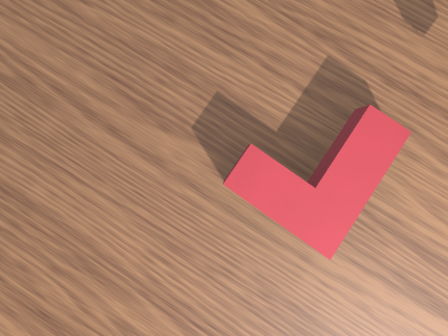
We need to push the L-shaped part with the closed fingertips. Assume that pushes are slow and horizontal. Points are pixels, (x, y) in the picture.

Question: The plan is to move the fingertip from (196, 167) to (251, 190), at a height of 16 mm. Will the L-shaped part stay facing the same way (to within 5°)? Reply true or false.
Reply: false
